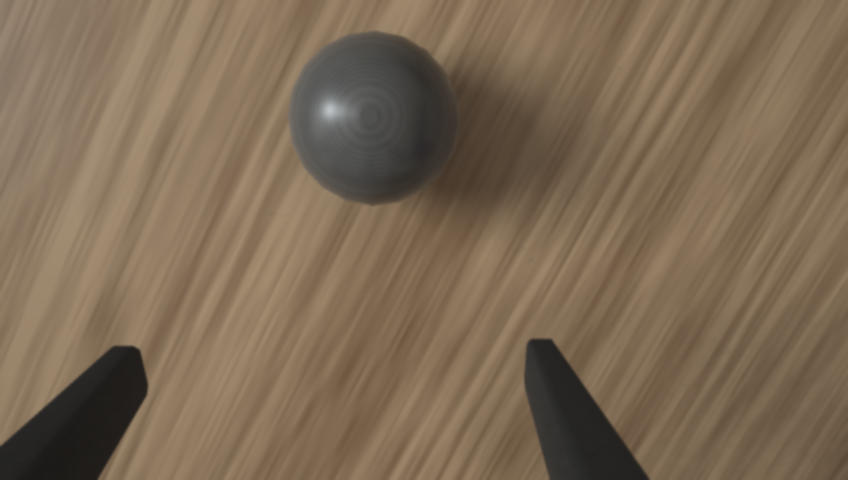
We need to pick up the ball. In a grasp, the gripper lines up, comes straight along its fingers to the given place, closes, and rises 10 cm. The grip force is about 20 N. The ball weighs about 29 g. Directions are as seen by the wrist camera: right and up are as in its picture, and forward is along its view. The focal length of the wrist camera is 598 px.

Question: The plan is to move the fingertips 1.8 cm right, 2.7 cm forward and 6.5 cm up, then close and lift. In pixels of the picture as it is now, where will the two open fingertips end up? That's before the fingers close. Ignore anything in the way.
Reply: (262, 93) and (576, 91)

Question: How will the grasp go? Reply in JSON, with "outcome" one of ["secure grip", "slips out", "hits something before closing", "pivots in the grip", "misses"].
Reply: {"outcome": "secure grip"}

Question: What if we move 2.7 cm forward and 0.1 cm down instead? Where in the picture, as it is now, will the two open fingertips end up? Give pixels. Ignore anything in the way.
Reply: (193, 349) and (507, 343)

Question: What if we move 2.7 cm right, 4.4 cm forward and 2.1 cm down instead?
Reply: (310, 408) and (592, 402)
